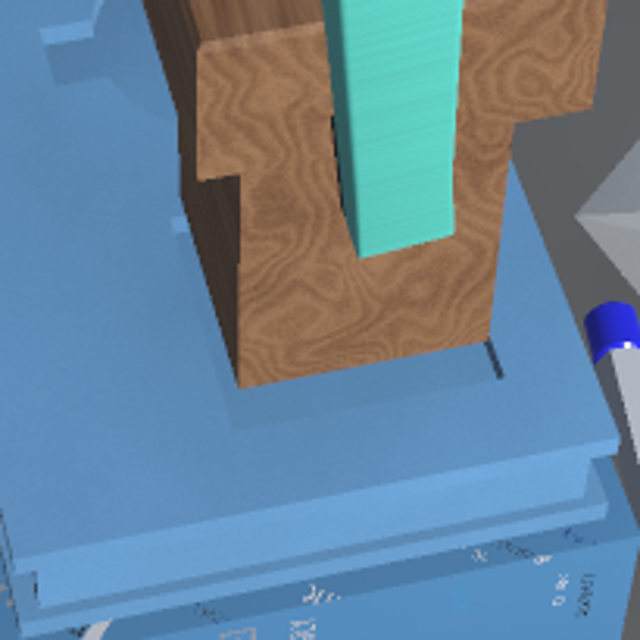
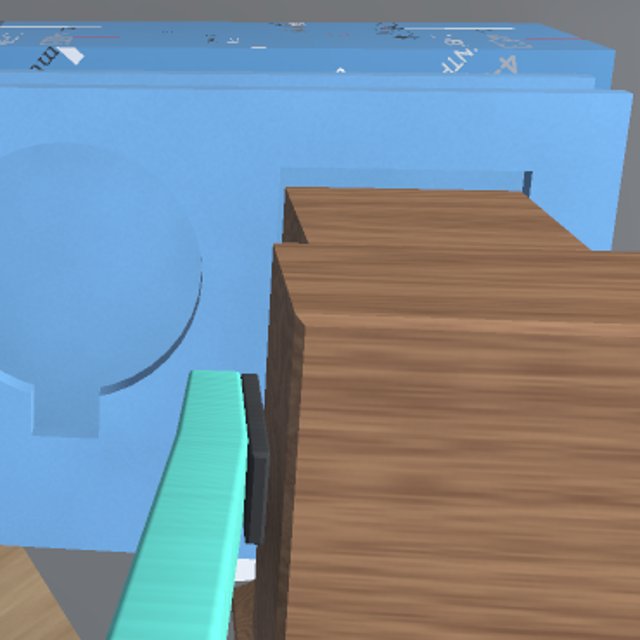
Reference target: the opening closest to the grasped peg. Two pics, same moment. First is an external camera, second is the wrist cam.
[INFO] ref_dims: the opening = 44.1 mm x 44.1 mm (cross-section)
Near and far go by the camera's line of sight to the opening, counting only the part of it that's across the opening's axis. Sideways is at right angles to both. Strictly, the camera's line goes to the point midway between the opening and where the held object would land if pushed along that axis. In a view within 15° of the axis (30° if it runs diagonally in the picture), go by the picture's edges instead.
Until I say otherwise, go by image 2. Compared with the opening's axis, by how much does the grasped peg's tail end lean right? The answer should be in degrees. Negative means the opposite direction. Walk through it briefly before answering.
Tip at [390, 294]
50 mm back along its center line: [459, 414]
If it were straight, that would be at [459, 414]
The difference has a component of 0.0 px left
At about 7.37 px/mm, that's 0.0 / 7.37 = 0.0 mm
Its tail end leans asin(0.0 / 50) = 0° that way
=> 0

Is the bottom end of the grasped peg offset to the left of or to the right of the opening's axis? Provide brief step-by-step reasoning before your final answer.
Tip at [390, 294], opening at [395, 284]
Gap along the axis ≈ 4.6 mm
Pushed straight in, it lands at [386, 285]
Its miss has a component of 8.2 px left
Scale that way ≈ 5.55 px/mm
Offset = 8.2 / 5.55 = 1.5 mm
=> Left

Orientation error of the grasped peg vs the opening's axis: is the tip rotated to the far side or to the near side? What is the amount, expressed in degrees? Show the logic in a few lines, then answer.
If it were straight, the grasped peg would be seen about 22° from end-on
It's seen about 22° from end-on
Its tail end leans 22 - 22 = 0°
=> 0°
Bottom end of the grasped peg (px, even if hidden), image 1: [330, 271]
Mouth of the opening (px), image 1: [334, 296]
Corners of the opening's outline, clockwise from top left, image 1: [169, 218], [428, 170], [505, 377], [233, 431]
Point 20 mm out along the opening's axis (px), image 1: [337, 216]
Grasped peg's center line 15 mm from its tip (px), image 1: [333, 210]
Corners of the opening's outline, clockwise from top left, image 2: [280, 167], [532, 171], [505, 398], [268, 388]
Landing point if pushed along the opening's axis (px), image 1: [330, 289]
